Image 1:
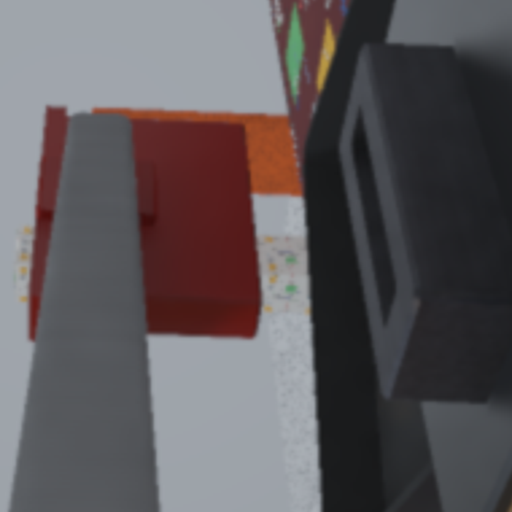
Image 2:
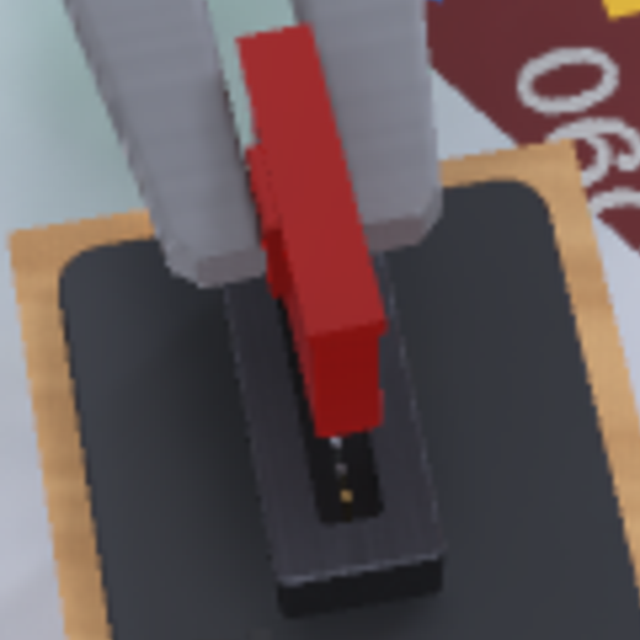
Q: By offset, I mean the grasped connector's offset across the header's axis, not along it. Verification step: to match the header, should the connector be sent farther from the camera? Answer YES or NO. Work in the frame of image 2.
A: NO

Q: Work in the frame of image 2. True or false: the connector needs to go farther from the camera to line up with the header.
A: False

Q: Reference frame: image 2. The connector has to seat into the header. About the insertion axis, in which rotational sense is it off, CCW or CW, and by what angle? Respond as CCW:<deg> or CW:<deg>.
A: CCW:2

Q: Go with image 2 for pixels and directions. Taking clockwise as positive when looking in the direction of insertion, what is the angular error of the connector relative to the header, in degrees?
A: -2°
